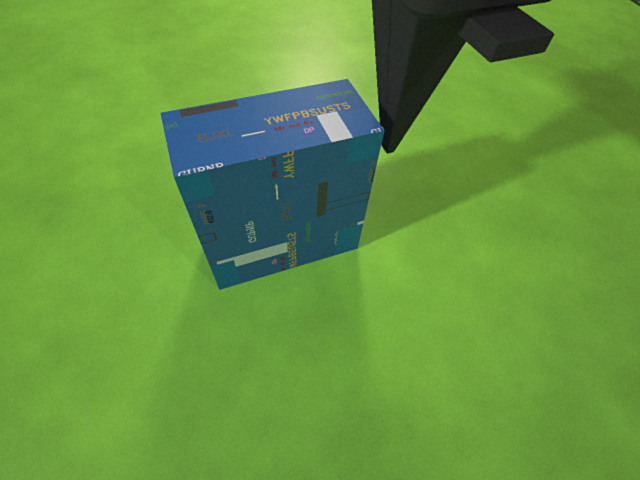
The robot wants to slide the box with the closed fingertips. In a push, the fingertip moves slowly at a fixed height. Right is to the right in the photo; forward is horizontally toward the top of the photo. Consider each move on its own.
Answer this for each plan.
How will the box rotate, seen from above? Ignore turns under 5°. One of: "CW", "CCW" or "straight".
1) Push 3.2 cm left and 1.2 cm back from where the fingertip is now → straight
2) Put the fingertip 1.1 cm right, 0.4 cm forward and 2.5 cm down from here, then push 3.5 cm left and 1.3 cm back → straight
